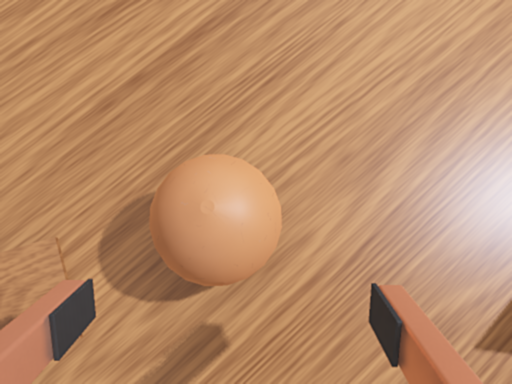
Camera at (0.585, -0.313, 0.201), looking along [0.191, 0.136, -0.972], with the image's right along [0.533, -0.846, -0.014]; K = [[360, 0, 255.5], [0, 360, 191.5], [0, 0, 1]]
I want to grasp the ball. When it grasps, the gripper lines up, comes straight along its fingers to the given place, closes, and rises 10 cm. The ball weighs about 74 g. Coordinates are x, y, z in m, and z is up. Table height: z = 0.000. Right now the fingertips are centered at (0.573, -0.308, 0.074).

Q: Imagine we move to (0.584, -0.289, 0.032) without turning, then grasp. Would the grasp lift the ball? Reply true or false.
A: true

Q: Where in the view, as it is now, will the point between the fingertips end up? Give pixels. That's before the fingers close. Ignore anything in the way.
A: (216, 251)
